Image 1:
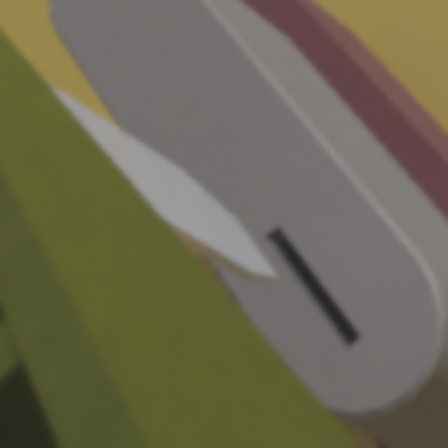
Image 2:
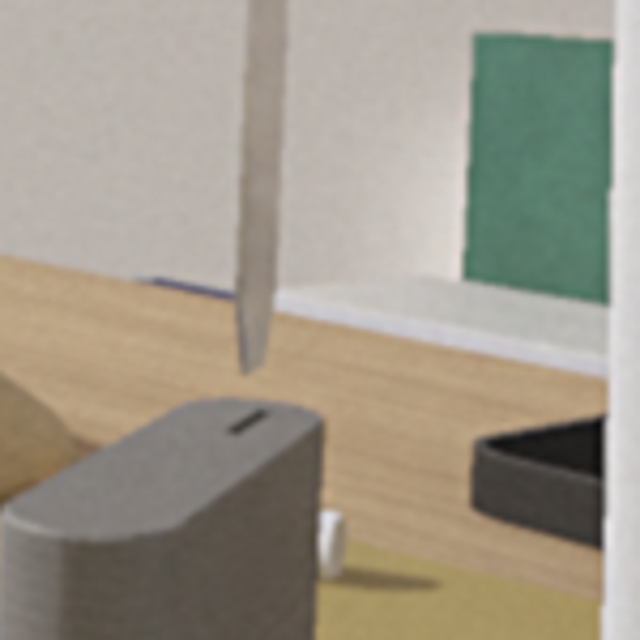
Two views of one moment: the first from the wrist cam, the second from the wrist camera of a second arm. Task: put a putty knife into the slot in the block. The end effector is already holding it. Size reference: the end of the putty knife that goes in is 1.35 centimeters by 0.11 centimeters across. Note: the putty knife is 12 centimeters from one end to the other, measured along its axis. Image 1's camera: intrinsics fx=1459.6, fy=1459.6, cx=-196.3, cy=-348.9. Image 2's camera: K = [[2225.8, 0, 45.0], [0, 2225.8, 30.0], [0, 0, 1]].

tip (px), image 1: (254, 249)
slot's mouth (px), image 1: (311, 285)
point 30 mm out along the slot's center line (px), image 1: (142, 180)
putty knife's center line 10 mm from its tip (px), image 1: (200, 215)
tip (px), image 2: (252, 370)
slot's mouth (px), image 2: (248, 421)
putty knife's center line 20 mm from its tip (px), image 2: (260, 198)
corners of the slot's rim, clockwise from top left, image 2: (222, 432), (257, 409), (273, 411), (239, 434)
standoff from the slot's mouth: 0.0066 m
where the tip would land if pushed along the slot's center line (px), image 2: (250, 427)
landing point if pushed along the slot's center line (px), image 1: (288, 270)
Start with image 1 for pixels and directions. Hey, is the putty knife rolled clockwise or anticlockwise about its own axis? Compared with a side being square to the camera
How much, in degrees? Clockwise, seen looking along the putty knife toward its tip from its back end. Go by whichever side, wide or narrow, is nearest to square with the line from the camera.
21 deg clockwise
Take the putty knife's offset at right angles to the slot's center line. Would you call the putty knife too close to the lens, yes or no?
No
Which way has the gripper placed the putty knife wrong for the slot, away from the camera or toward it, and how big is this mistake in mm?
Away from the camera, 2.9 mm.
